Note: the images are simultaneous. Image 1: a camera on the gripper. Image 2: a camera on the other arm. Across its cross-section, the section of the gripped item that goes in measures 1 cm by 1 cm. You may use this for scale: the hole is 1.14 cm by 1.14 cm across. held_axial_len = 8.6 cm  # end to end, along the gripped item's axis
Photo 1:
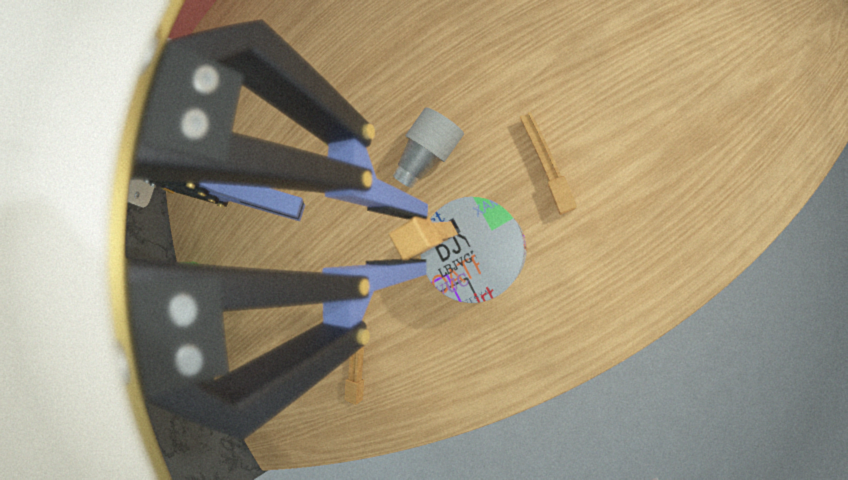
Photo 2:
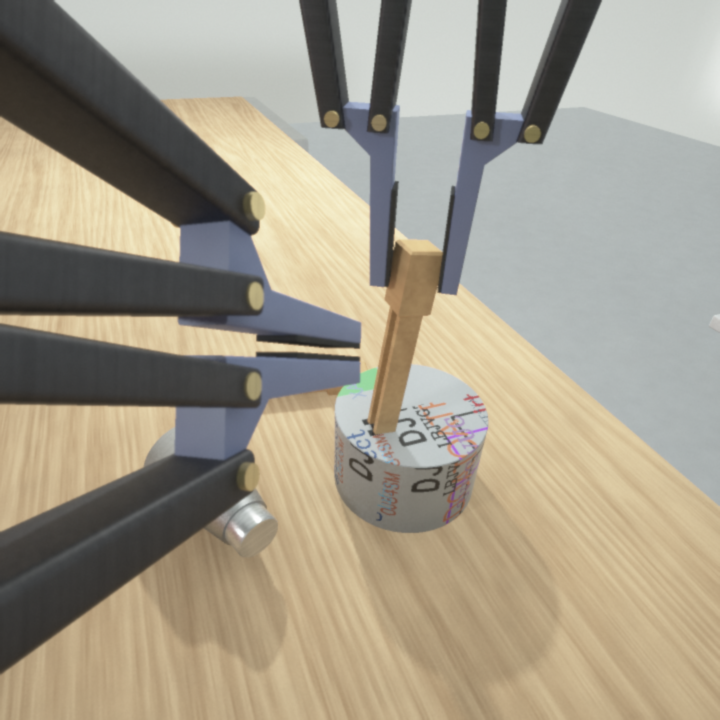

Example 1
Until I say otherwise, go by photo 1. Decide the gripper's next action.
Tilt the gripped item's rear end 4.3° up in the image and 6.8° farther from the camera, pivoting on its tip. Shift the gripped item 2.1 mm up in the image and 0.8 mm closer to the camera. Then push it straight in.

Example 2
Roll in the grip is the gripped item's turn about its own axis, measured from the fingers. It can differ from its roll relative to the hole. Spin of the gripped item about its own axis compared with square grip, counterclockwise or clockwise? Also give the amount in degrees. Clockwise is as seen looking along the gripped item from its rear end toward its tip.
counterclockwise, 29.7°
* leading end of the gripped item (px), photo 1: [448, 231]
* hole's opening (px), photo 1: [450, 228]
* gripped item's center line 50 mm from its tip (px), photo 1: [429, 235]
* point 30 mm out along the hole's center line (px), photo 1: [435, 225]
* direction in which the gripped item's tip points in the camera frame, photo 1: [0.26, -0.08, 0.96]
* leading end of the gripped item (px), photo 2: [381, 426]
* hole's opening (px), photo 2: [377, 425]
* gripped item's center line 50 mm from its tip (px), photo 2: [402, 330]
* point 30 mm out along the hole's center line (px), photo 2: [381, 373]
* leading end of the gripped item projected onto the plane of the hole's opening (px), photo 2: [381, 427]
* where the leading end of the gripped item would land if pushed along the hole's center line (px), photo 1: [448, 231]

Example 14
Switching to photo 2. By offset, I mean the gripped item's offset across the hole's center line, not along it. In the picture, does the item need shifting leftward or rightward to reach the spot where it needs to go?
It needs shifting leftward.

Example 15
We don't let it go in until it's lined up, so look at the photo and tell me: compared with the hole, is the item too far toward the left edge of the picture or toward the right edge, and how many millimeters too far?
Toward the right edge, 1.8 mm

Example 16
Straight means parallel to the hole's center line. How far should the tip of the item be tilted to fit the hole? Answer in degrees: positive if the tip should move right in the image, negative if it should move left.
+6.0°

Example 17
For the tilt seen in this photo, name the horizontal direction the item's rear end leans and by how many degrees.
Right, 6.0°
